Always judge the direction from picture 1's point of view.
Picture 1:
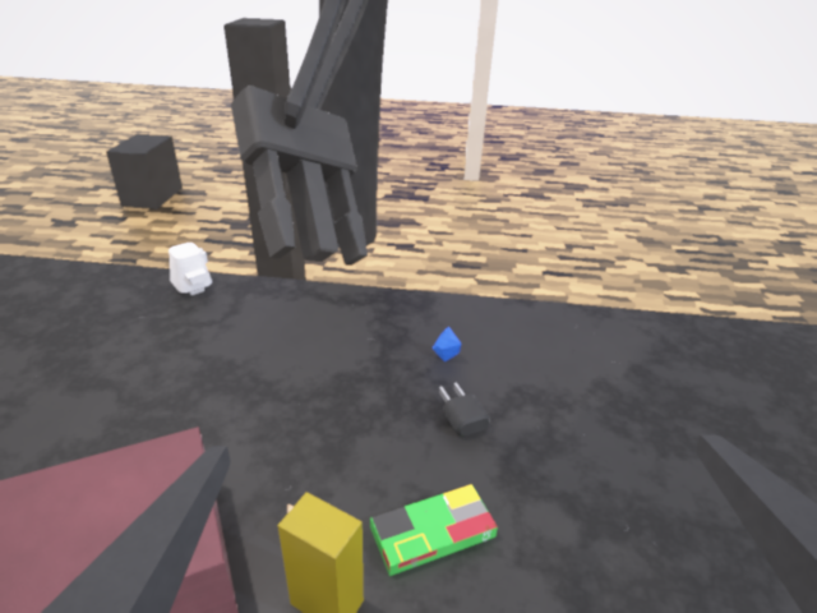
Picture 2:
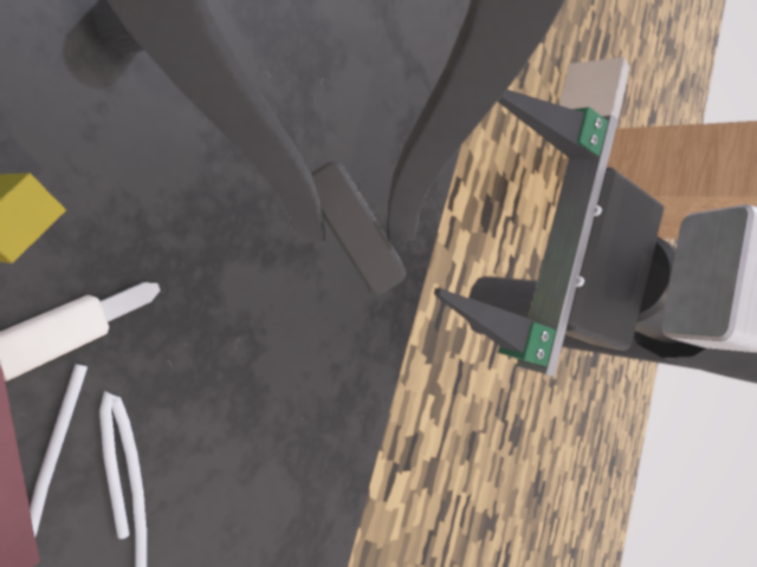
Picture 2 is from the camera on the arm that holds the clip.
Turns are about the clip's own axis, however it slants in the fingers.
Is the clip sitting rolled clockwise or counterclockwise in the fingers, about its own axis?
clockwise
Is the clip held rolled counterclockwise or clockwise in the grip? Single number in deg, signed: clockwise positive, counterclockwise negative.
+32
